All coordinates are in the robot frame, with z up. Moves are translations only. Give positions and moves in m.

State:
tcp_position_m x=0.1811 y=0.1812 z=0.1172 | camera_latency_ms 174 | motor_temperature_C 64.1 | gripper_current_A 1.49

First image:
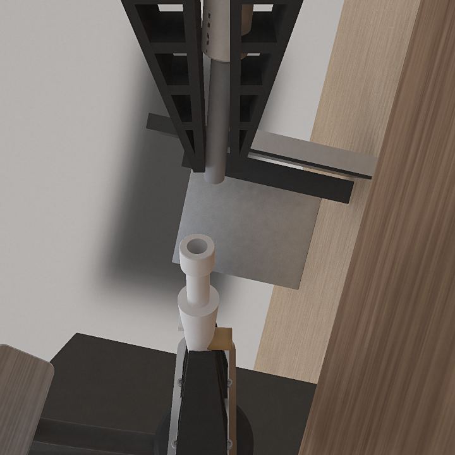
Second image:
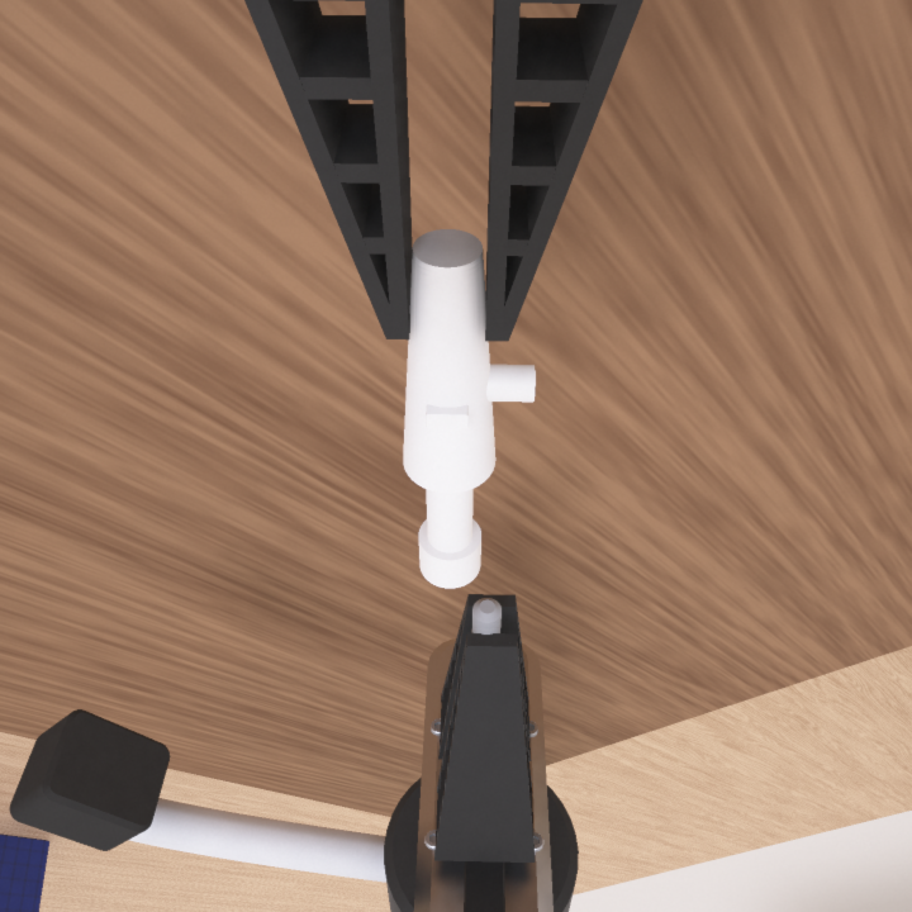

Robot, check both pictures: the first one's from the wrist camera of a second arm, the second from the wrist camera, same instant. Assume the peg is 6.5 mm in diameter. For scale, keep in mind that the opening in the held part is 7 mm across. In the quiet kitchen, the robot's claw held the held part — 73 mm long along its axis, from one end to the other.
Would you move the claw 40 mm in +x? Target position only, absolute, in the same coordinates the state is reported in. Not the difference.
x=0.2211 y=0.1812 z=0.1172
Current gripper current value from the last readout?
1.49 A
